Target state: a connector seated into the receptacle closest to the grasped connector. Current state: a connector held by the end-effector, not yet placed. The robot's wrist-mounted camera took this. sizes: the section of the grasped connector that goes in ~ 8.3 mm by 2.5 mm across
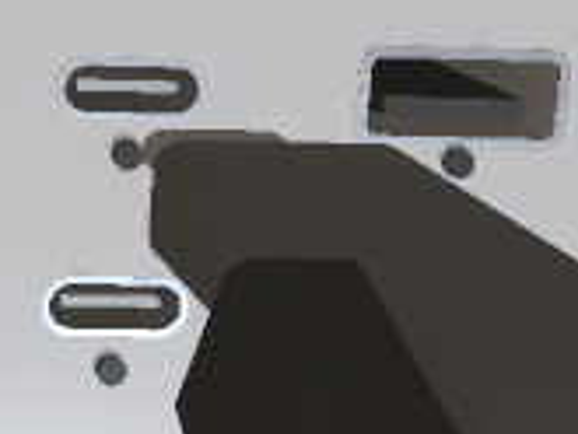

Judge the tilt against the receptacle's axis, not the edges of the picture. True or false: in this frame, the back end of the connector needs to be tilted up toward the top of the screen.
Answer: True

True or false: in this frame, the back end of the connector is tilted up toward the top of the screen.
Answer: False
